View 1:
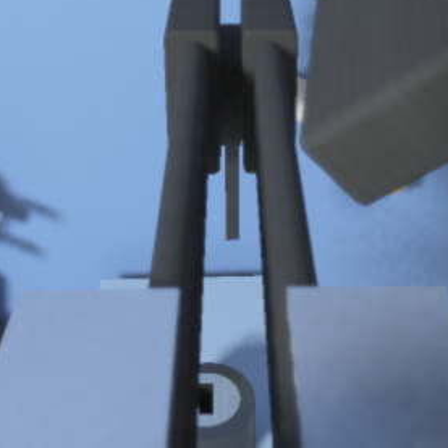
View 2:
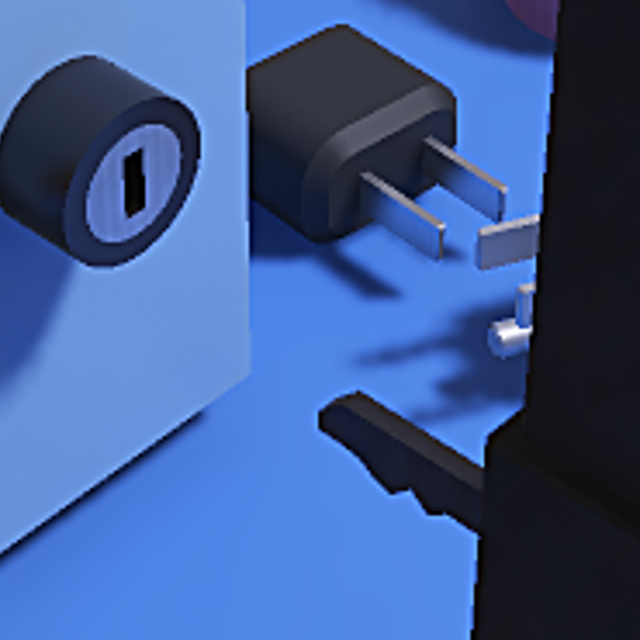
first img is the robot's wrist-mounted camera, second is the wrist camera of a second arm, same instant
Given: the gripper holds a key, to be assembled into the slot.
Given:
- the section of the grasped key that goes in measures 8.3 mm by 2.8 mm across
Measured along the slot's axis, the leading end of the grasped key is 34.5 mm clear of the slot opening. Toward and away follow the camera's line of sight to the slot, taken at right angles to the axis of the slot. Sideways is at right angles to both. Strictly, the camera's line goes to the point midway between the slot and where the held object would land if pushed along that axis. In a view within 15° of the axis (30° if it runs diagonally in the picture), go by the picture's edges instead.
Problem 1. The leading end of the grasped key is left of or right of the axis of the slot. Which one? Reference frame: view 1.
Right
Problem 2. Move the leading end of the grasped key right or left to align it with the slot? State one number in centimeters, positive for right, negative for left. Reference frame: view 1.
-0.6
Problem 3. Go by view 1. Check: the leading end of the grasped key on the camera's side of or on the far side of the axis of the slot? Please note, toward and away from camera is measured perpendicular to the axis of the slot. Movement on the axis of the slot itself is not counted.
Far side
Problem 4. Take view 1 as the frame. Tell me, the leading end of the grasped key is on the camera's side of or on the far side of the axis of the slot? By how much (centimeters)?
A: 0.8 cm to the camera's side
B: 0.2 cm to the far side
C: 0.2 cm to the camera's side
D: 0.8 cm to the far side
D
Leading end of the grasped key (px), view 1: [232, 236]
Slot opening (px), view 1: [206, 398]
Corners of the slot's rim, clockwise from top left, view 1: [199, 383], [213, 383], [213, 415], [198, 415]
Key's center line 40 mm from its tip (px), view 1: [231, 59]
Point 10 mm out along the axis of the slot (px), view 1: [205, 361]
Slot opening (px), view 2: [134, 183]
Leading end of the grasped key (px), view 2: [327, 413]
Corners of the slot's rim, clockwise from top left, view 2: [122, 158], [142, 146], [145, 207], [125, 220]
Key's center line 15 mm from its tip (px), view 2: [438, 484]
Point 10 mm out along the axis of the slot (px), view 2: [198, 222]
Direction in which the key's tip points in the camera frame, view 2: [-0.75, -0.38, 0.54]
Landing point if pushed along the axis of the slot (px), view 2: [97, 266]
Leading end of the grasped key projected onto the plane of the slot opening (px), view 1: [233, 369]
